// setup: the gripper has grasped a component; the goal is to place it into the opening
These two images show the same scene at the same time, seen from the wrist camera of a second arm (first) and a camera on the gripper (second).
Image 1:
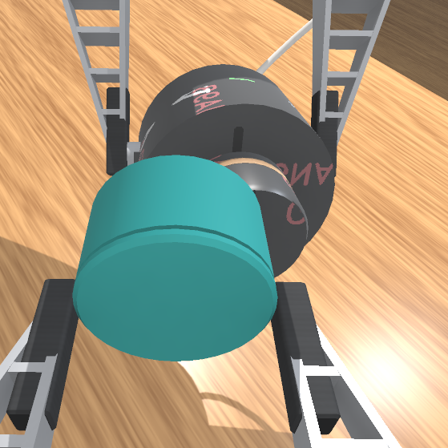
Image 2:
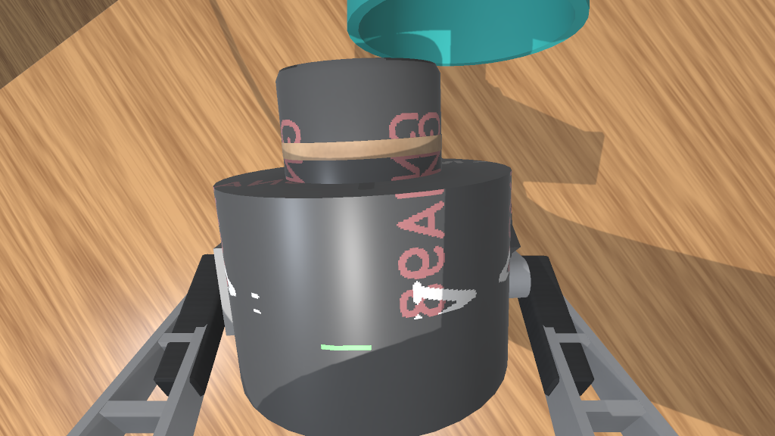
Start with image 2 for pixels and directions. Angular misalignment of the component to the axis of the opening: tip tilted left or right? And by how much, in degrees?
3° left
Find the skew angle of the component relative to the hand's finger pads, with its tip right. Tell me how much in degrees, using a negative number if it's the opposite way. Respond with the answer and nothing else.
-3
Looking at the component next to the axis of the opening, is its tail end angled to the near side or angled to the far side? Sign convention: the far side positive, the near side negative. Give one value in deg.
9
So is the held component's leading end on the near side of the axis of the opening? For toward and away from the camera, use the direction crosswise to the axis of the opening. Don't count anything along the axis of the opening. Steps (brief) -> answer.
Image 2: tip at [358, 70], opening at [461, 32]
Image 1: tip at [247, 241], opening at [175, 226]
Let g be the gap along the axis, d the offset away from image 2's camera, and s the offset to the right in image 2
s ≈ -18.9 mm
In image 2 it looks 5.6 mm out along the axis: 0.94 g + 0.34 d + 0.04 s = 5.6
In image 1 it looks -3.6 mm out along the axis: 0.68 g - 0.73 d + 0.05 s = -3.6
Solving: g = 4.1 mm, d = 7.4 mm
Answer: No
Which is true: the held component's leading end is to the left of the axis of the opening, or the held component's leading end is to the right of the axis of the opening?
Left
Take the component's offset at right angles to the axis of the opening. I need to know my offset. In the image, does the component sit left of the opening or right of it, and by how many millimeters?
Left of it, 18.9 mm
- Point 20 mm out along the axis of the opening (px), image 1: [176, 175]
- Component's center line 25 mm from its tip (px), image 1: [232, 193]
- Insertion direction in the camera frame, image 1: [-0.01, 0.69, -0.72]
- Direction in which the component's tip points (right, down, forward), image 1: [0.05, 0.57, -0.82]
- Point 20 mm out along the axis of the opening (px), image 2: [459, 148]
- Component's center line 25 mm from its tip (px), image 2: [365, 196]
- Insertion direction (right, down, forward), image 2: [0.01, -1.00, -0.07]
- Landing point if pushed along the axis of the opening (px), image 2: [358, 48]
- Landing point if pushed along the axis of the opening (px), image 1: [249, 253]
